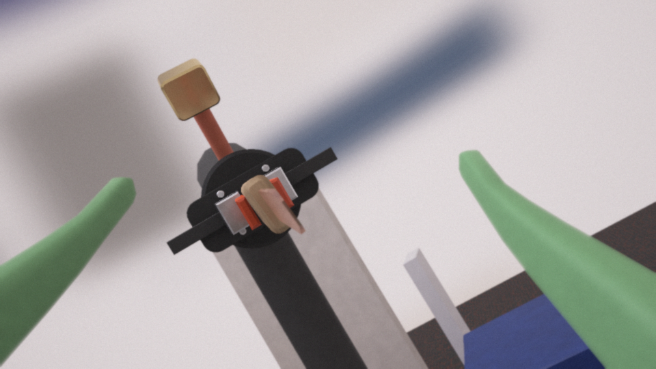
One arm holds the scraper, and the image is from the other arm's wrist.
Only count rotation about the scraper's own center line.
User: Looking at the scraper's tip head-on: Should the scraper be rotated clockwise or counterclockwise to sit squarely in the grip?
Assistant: clockwise

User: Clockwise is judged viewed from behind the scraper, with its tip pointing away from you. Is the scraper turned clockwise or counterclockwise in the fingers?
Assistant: clockwise
